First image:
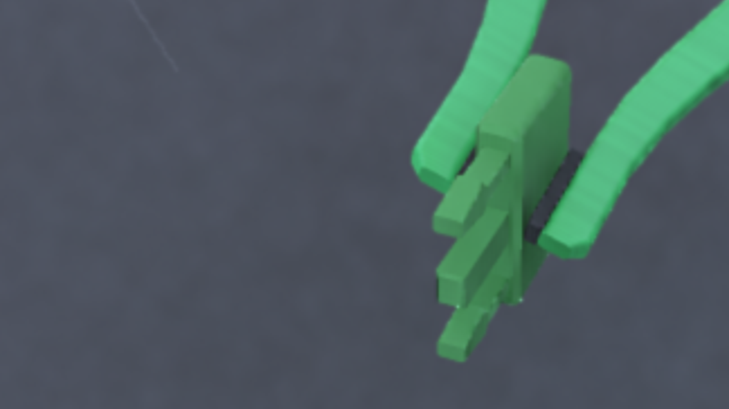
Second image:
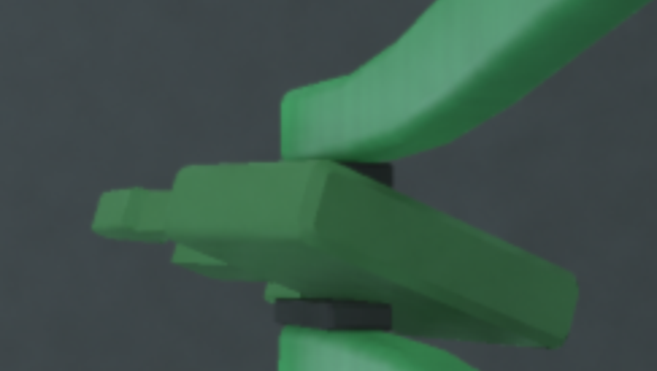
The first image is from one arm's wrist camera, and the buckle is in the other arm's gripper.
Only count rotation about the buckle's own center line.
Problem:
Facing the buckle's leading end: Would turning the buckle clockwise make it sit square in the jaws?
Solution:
yes

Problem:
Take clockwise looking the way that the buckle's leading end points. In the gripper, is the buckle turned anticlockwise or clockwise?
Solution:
clockwise

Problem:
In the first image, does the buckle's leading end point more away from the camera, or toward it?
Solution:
toward
